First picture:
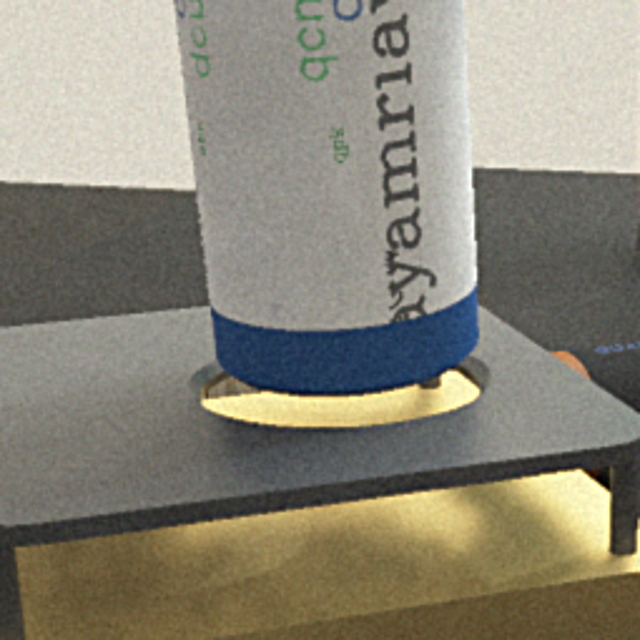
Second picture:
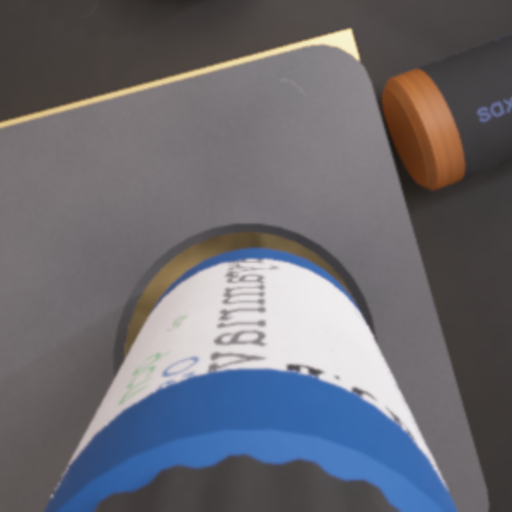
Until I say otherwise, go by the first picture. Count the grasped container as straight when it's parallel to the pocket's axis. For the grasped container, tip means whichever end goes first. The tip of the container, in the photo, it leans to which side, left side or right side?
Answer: right

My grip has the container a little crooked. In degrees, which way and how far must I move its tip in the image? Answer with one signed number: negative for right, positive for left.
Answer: 3°

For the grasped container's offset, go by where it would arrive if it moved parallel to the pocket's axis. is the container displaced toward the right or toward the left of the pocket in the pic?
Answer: toward the right

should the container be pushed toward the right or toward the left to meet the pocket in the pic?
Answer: toward the left

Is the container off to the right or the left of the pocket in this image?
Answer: The right

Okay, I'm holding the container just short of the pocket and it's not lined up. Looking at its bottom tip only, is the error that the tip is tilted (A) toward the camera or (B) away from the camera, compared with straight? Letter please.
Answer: B
